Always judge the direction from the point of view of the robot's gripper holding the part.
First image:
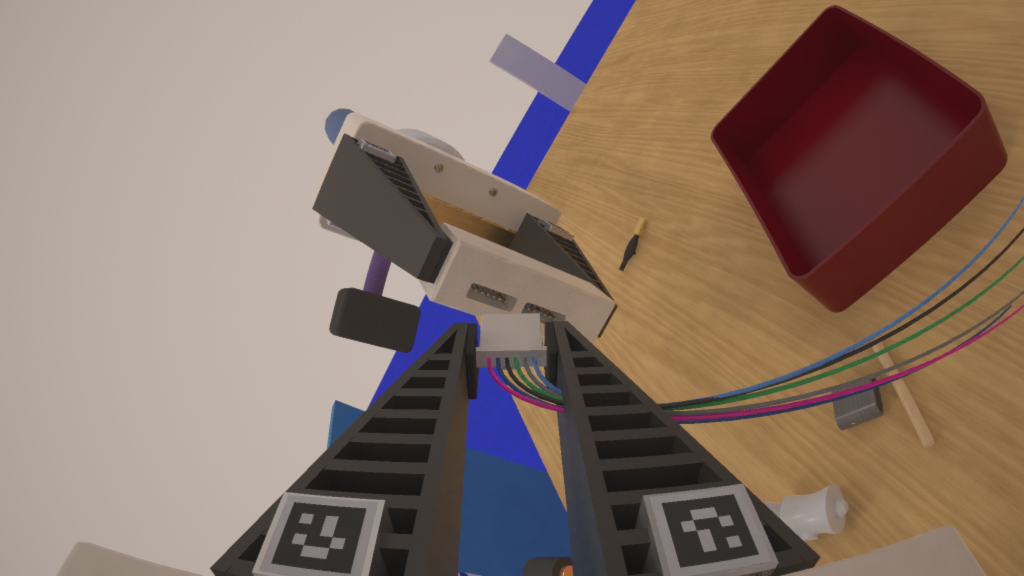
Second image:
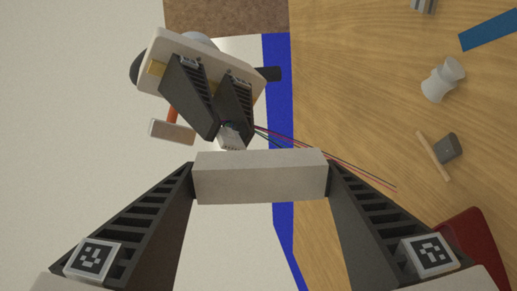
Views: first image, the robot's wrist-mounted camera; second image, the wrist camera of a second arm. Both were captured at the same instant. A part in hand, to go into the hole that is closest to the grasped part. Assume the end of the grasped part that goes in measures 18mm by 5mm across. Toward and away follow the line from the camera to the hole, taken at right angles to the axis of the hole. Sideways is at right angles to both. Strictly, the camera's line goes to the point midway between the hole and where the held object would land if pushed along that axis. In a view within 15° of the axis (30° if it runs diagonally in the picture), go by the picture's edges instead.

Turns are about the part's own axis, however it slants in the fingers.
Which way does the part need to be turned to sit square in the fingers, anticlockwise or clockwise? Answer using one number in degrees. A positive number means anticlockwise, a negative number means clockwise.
0.0

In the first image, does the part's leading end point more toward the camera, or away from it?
away
